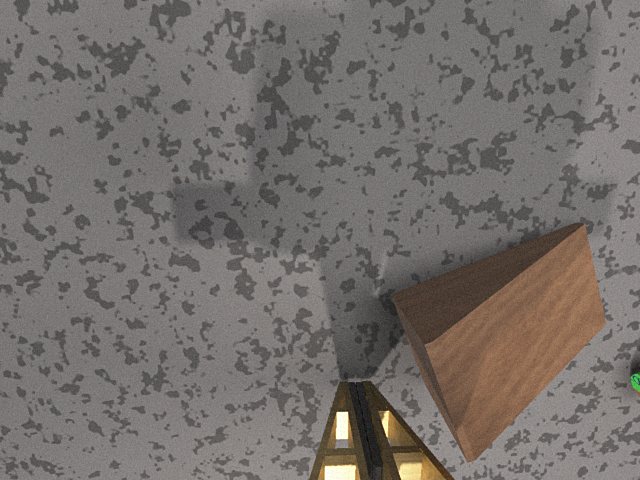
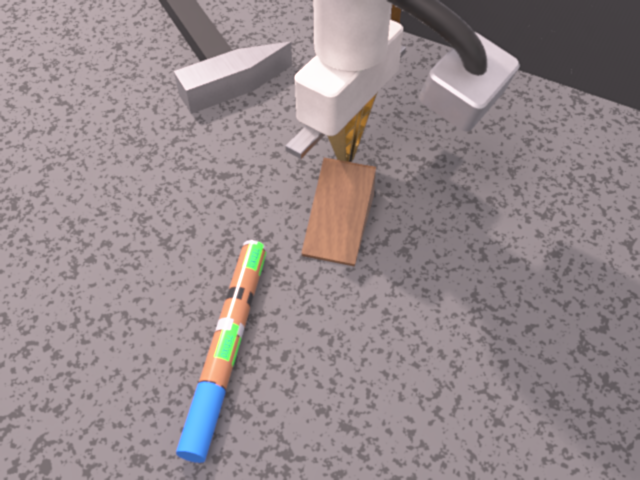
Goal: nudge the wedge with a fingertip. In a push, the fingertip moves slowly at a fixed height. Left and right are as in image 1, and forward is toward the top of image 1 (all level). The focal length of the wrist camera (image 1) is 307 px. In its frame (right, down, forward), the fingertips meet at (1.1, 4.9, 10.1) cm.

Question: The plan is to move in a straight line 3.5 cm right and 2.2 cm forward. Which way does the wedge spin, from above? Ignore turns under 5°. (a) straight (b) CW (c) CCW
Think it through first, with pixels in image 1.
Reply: The push goes from (354, 388) to (465, 327).
In image 1, it goes mostly right.
The center of mass is at (490, 332). Projected to the push's height, it's at (479, 322).
The push's line passes through the center of mass.
Pushing right, through the center of mass, slides it with almost no turn.
Answer: a
